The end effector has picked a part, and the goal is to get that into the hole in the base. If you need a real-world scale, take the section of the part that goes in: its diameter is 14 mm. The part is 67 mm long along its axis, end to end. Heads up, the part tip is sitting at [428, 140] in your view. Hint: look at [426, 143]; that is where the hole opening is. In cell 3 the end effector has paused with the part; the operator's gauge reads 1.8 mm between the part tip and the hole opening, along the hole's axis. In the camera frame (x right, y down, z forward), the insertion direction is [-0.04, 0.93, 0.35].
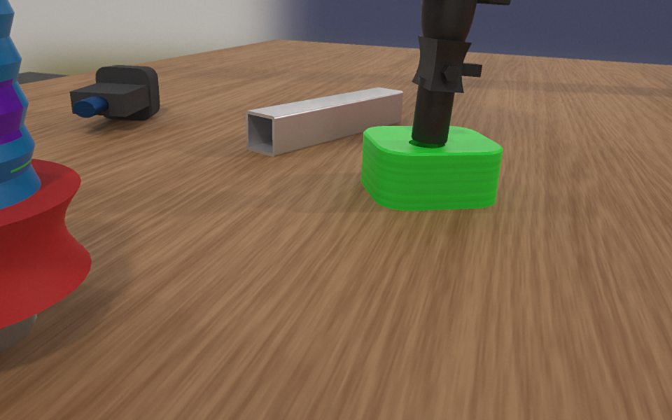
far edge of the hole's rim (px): [427, 139]
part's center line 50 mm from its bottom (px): [448, 3]
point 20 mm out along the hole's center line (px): [431, 91]
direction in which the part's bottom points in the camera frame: [-0.09, 0.94, 0.33]
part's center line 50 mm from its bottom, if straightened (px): [441, 3]
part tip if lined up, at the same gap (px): [427, 138]
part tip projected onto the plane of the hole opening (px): [428, 144]
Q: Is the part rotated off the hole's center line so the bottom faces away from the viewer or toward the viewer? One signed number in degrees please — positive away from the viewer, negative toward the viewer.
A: -2
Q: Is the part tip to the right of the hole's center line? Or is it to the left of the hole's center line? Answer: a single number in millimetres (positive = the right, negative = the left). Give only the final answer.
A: 0.7
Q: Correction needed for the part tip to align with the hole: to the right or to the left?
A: left
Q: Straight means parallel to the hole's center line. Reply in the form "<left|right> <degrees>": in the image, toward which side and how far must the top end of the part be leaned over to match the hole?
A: left 3
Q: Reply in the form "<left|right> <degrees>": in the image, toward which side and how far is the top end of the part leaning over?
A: right 3
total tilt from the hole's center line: 4°
